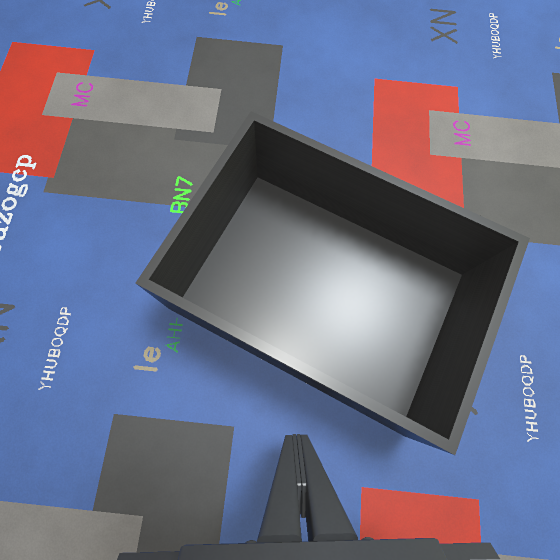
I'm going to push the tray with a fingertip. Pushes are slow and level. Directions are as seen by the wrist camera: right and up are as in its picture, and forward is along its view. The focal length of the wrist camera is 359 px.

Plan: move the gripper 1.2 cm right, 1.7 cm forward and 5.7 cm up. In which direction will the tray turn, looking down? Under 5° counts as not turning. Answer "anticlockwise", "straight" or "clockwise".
straight

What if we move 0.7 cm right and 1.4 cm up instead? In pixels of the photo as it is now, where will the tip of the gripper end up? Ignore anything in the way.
[311, 417]

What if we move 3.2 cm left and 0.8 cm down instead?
[223, 467]
